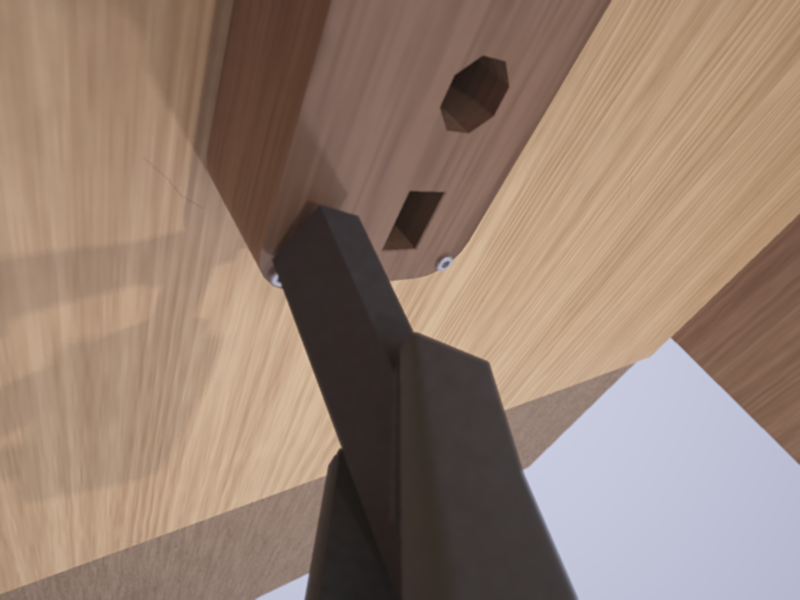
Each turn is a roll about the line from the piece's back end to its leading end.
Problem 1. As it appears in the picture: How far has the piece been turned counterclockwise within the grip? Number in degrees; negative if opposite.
-8
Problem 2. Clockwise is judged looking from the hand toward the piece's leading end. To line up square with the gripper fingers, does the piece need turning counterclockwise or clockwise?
Counterclockwise
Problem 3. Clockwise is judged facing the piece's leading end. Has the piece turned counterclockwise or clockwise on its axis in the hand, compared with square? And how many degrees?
Counterclockwise, 8°
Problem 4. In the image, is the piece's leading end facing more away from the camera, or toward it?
Away
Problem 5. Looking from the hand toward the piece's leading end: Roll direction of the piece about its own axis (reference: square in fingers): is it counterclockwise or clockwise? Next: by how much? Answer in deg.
Clockwise, 8°
